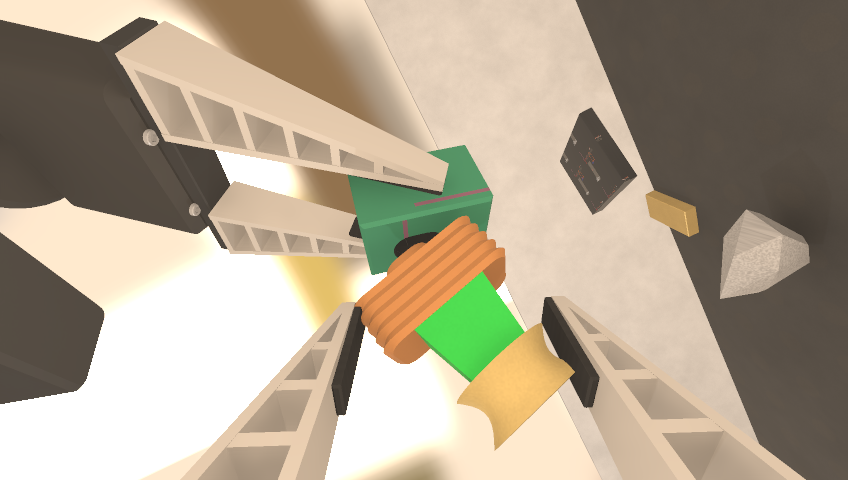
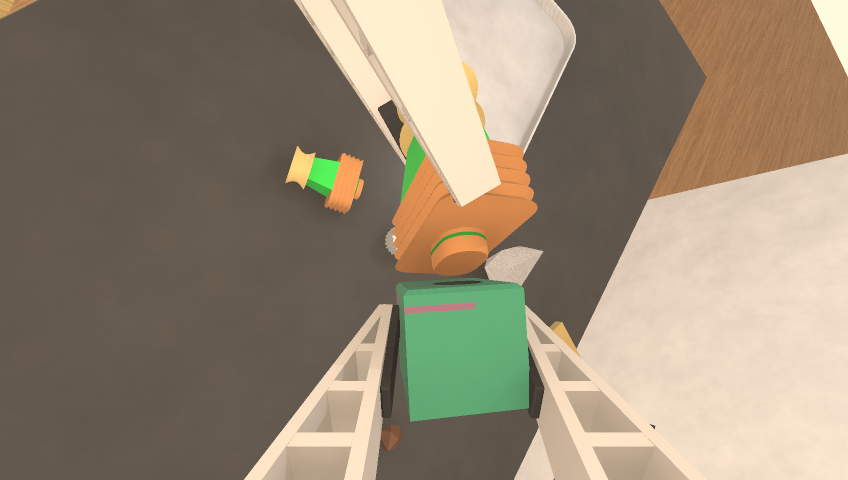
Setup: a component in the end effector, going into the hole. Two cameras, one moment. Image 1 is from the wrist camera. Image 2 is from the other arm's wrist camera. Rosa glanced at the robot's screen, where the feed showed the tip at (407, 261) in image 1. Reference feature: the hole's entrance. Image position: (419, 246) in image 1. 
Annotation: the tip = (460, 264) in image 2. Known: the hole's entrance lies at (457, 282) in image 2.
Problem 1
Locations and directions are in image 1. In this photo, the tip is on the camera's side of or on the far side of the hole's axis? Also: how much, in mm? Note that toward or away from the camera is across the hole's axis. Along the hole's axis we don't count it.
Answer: camera's side, 1 mm
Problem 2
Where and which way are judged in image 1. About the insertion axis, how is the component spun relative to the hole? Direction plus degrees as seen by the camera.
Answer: CCW 14.0°
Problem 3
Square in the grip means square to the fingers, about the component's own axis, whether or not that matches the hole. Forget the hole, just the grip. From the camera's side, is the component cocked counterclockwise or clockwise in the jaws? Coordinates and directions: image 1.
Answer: counterclockwise
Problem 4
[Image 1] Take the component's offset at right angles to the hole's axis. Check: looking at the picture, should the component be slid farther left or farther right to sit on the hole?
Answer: Farther right
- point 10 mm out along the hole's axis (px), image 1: (427, 269)
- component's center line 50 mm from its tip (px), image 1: (518, 382)
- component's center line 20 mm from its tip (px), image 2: (450, 199)
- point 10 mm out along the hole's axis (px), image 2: (455, 246)
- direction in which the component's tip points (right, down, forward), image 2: [0.10, 0.91, -0.41]
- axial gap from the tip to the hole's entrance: 5 mm
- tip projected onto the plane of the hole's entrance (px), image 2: (461, 283)
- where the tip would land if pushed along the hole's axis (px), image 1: (404, 249)
